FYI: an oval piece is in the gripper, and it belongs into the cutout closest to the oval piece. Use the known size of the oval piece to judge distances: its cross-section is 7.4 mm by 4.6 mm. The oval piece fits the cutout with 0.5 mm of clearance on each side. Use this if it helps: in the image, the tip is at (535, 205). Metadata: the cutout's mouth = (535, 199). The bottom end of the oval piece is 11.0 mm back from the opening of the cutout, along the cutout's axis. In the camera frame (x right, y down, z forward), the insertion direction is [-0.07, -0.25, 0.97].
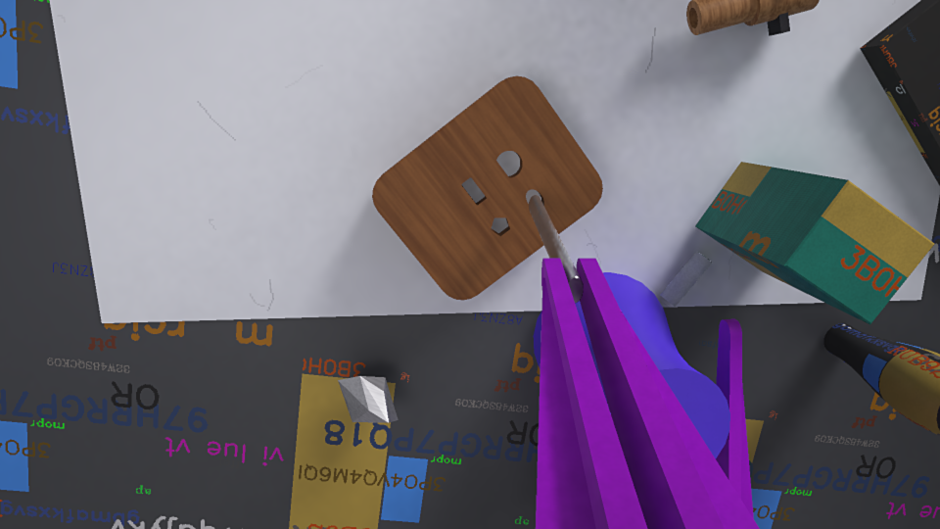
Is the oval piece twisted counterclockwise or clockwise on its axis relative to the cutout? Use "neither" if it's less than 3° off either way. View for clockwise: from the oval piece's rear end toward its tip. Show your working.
Across its tip, its midline runs from (528, 205) to (541, 204)
Matched to the cutout, that would run from (529, 209) to (540, 201)
So it's rolled about 35° clockwise
=> Clockwise
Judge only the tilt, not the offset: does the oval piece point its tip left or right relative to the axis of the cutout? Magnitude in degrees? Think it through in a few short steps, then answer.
Tip at (535, 205)
50 mm back along its center line: (561, 262)
If it were straight, that would be at (566, 233)
The difference has a component of 3.0 px left
At about 3.66 px/mm, that's 3.0 / 3.66 = 0.8 mm
Its rear end leans asin(0.8 / 50) = 1° that way, so its tip points right
=> 1° right
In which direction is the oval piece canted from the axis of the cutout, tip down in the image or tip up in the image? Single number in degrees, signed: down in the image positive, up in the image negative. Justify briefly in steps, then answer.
Tip at (535, 205)
50 mm back along its center line: (561, 262)
If it were straight, that would be at (566, 233)
The difference has a component of 29.3 px down in the image
At about 3.63 px/mm, that's 29.3 / 3.63 = 8.1 mm
Its rear end leans asin(8.1 / 50) = 9° that way, so its tip points up in the image
=> -9
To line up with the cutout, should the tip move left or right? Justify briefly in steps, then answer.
Tip at (535, 205), cutout at (535, 199)
Gap along the axis ≈ 11.0 mm
Pushed straight in, it lands at (529, 200)
Its miss has a component of 5.3 px left
Scale that way ≈ 2.74 px/mm
Offset = 5.3 / 2.74 = 1.9 mm
=> Right
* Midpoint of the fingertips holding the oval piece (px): (566, 268)
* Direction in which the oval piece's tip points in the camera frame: [-0.05, -0.40, 0.92]
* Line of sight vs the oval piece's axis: 20°
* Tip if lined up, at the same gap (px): (540, 204)
